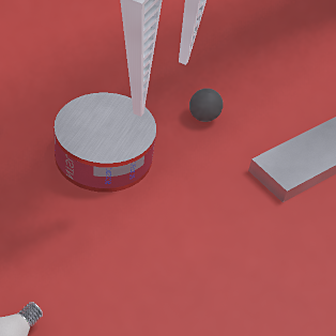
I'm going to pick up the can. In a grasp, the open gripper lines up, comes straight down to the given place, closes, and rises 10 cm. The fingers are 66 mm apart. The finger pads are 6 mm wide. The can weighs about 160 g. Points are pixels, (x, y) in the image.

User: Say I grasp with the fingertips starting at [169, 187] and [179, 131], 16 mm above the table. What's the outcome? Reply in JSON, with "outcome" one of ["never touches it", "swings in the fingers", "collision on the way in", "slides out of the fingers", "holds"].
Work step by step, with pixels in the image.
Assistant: Way in: clear.
Between the pads: nothing. They close 15 mm to the side of it.
Answer: {"outcome": "never touches it"}
